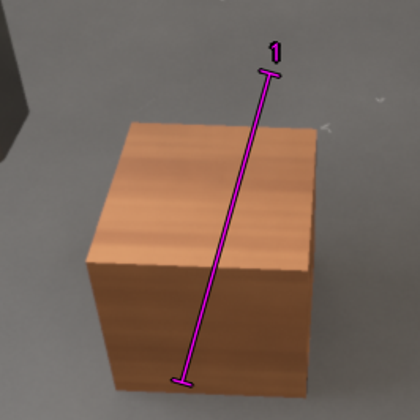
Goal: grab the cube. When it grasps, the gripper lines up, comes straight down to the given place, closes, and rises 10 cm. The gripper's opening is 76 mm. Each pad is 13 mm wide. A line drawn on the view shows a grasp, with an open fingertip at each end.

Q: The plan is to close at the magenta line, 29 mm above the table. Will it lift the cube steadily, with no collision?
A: Yes
